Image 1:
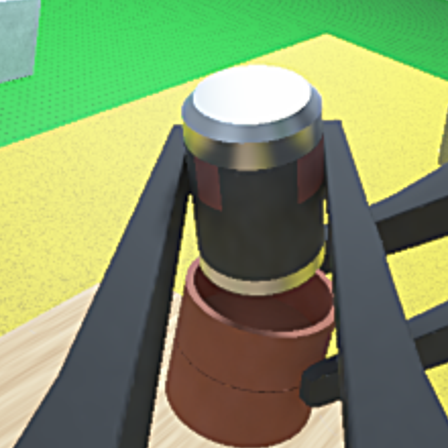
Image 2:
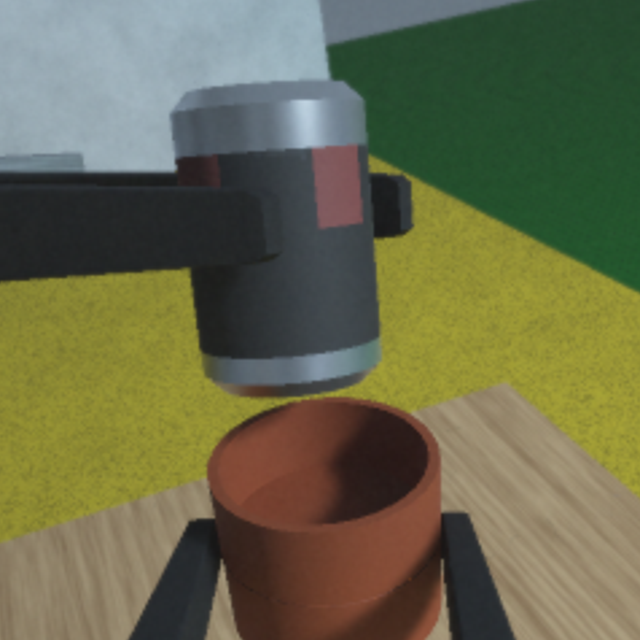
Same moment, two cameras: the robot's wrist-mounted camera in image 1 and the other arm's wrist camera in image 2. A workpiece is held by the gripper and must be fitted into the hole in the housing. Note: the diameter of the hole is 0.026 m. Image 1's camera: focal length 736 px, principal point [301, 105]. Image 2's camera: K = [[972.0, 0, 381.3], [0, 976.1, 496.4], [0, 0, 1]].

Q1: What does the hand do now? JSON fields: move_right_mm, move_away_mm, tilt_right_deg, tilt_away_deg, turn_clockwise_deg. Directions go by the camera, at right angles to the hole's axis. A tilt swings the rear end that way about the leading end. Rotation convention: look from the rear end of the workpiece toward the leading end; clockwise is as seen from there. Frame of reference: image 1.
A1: {"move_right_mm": 1.4, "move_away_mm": 5.1, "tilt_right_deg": 13, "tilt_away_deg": 13, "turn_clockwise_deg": 0}
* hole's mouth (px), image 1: [263, 286]
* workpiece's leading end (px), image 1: [262, 258]
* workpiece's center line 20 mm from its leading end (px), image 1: [256, 163]
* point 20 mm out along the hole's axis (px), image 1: [286, 189]
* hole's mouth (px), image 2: [323, 458]
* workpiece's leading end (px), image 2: [294, 380]
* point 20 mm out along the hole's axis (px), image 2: [308, 310]
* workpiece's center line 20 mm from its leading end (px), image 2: [277, 208]
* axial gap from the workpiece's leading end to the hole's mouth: 8.6 mm
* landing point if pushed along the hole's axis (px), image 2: [301, 439]
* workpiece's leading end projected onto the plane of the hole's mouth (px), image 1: [252, 300]

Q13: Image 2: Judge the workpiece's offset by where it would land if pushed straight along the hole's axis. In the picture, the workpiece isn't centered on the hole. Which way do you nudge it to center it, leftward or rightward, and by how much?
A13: Rightward, 2.5 mm
